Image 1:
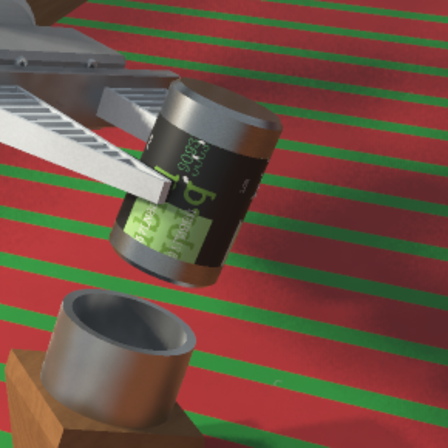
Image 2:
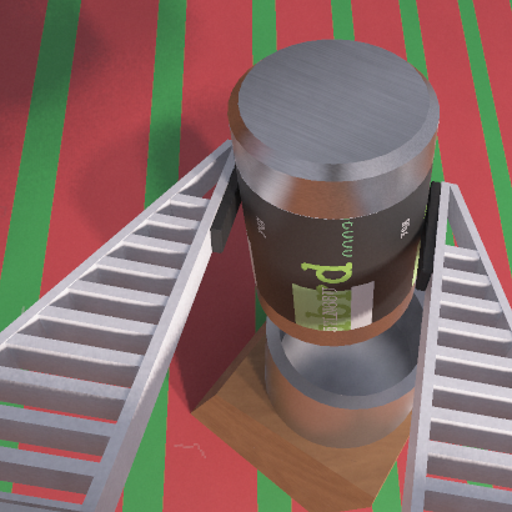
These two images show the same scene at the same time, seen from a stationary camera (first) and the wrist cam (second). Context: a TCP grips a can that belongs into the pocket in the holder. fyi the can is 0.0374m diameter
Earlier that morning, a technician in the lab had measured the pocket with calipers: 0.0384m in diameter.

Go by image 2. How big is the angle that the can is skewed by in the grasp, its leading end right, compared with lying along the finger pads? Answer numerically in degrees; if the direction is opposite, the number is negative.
6

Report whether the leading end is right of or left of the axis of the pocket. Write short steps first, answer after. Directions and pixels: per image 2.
Leading end at (336, 278), pocket at (354, 323)
Gap along the axis ≈ 20.0 mm
Pushed straight in, it lands at (329, 320)
Its miss has a component of 24.9 px left
Scale that way ≈ 3.86 px/mm
Offset = 24.9 / 3.86 = 6.5 mm
Final answer: left

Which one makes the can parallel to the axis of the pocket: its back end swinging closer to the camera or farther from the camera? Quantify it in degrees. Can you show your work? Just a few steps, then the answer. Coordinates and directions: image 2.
If it were straight, the can would be seen about 32° from end-on
It's seen about 34° from end-on
Its back end leans 34 - 32 = 2° farther from the camera, so its leading end points closer to the camera
Final answer: closer, 2°

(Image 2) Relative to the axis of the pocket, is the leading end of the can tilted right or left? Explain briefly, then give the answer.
Leading end at (336, 278)
50 mm back along its center line: (335, 124)
If it were straight, that would be at (361, 132)
The difference has a component of 27.1 px left
At about 5.48 px/mm, that's 27.1 / 5.48 = 4.9 mm
Its back end leans asin(4.9 / 50) = 6° that way, so its leading end points right
Final answer: right
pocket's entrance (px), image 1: (129, 321)
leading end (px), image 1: (160, 263)
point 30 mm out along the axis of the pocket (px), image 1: (157, 237)
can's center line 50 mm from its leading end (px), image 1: (221, 120)
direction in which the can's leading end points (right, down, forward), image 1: [-0.36, 0.88, 0.30]
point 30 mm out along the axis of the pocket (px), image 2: (368, 259)
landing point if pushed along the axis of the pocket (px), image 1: (142, 318)

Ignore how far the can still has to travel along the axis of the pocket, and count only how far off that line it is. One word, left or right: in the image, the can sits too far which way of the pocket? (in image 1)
right

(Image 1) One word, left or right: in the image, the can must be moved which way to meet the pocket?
left
